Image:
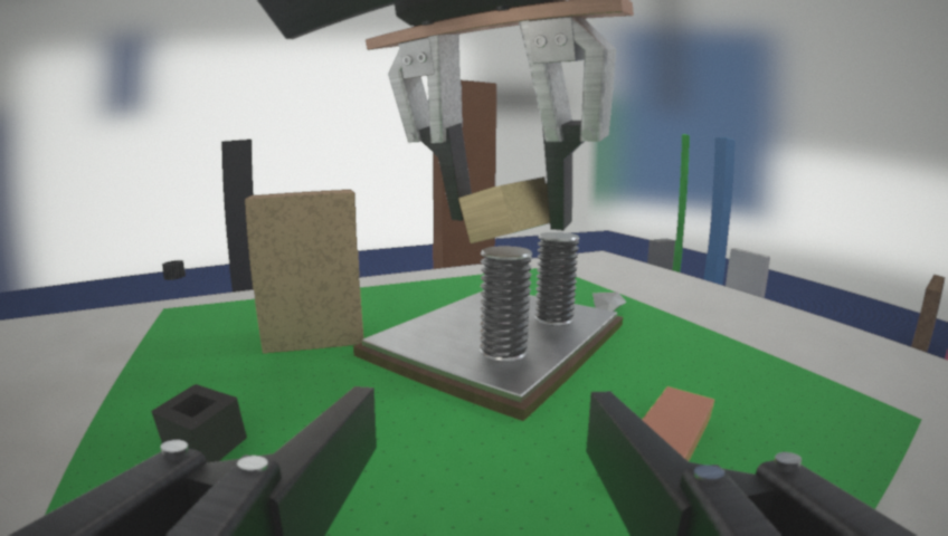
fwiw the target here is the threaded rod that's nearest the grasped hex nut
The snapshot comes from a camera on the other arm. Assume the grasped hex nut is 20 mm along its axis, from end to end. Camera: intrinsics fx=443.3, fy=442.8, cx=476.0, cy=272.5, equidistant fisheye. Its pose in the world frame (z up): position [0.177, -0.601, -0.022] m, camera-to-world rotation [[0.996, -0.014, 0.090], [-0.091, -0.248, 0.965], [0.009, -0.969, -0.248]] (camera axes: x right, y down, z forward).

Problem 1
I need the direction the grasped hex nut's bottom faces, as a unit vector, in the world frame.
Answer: [0.25, -0.17, -0.95]

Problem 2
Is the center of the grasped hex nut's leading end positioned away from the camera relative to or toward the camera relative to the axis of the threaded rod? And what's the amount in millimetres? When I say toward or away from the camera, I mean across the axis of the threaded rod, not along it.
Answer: Unclear from this view: somewhere between 0.0 mm and 11.0 mm away. A closer look or another angle would help.

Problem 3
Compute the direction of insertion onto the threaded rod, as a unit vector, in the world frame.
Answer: [0.00, 0.00, -1.00]

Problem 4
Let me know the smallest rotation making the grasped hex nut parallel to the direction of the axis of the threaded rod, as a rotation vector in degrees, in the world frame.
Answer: [10, 14, 0]

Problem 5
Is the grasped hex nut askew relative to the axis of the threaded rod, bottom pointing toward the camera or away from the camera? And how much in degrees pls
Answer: Toward, 8 degrees

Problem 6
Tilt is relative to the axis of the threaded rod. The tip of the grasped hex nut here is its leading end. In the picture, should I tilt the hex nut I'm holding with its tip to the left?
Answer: Yes

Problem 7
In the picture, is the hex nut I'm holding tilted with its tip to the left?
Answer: No

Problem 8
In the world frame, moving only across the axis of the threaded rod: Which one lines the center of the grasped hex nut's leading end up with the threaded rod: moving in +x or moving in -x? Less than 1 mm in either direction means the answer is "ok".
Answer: -x

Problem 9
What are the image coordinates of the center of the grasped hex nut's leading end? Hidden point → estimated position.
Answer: [513, 231]

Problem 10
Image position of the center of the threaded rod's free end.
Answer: [506, 250]

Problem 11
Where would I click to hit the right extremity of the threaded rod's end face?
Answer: [530, 251]

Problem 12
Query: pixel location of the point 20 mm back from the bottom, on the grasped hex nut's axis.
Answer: [502, 189]

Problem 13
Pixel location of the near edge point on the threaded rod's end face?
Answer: [506, 255]

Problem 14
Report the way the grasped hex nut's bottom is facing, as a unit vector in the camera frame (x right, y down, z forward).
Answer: [0.25, 0.96, 0.09]

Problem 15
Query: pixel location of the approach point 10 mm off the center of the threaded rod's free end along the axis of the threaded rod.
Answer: [507, 229]

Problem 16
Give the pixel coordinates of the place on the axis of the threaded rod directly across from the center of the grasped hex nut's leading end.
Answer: [507, 232]

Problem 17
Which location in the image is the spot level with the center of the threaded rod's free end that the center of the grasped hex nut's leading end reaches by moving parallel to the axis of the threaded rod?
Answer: [513, 249]

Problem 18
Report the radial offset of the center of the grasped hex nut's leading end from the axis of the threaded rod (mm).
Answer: 3.9 mm
